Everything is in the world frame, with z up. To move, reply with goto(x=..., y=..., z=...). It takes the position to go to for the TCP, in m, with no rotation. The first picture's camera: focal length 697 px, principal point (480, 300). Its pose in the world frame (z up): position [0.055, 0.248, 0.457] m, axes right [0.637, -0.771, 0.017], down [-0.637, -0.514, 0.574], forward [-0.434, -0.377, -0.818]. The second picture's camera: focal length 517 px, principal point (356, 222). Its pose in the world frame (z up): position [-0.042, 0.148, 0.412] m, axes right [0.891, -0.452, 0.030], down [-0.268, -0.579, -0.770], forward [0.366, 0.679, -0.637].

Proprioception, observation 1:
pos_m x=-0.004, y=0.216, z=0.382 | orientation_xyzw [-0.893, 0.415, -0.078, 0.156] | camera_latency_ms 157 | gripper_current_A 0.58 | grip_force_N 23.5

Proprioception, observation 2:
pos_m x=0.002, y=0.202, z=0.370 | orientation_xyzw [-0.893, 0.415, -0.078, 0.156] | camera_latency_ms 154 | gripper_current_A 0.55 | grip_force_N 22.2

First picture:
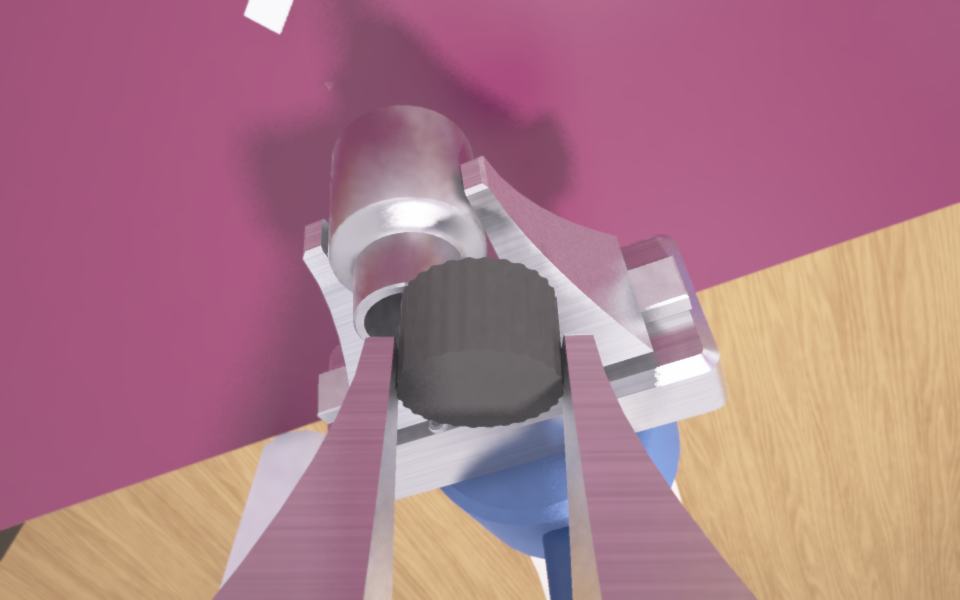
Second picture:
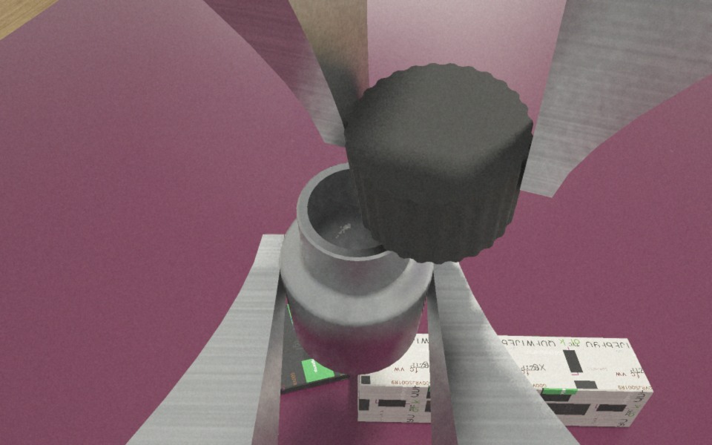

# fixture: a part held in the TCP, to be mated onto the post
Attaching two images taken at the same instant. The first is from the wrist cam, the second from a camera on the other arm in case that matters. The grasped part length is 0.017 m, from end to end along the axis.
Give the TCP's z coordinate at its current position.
0.370 m

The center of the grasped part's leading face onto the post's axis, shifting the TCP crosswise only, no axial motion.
goto(x=-0.010, y=0.207, z=0.369)
